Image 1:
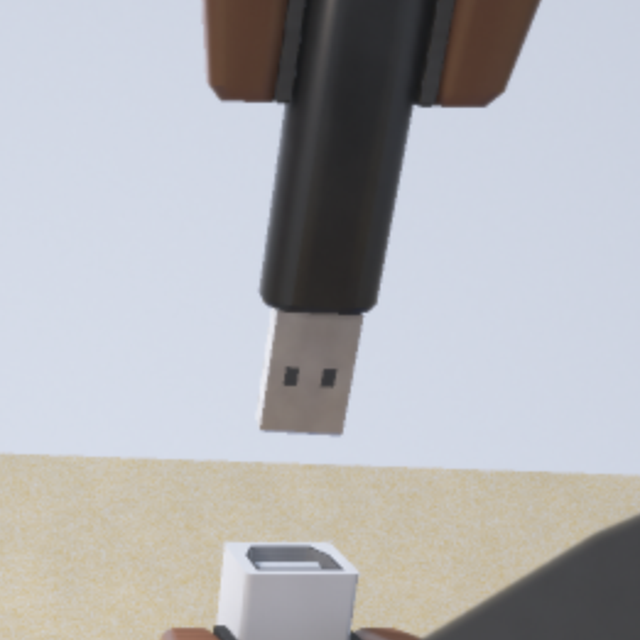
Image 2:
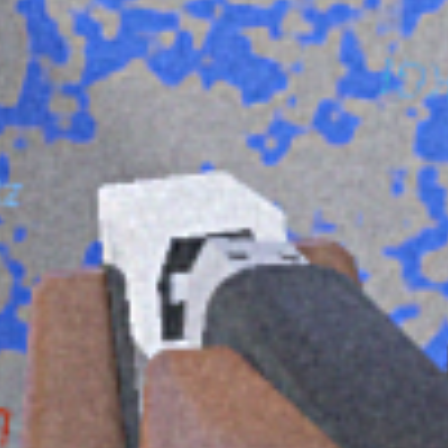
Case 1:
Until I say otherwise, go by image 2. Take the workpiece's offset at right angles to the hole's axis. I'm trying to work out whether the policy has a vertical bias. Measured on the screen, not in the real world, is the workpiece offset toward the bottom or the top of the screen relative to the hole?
Top
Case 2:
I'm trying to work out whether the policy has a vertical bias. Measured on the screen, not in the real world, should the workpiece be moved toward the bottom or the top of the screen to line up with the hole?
Bottom
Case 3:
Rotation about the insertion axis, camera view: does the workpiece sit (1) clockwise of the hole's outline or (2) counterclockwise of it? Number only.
1
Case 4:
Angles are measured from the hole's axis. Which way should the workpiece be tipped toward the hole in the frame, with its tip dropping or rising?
dropping
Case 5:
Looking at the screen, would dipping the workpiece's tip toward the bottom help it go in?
Yes
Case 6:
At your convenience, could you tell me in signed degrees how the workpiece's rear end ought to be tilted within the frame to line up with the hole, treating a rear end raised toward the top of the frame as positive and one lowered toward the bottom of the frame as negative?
+5°
